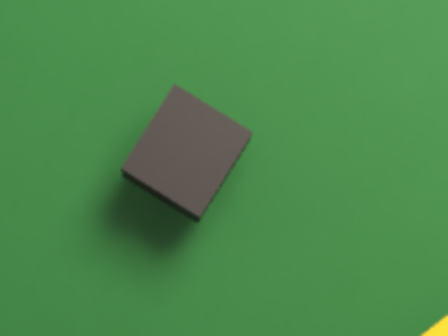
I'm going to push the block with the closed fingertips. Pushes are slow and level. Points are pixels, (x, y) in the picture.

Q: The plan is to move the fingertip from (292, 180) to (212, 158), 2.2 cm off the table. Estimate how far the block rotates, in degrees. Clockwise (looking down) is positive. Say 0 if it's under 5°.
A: 0
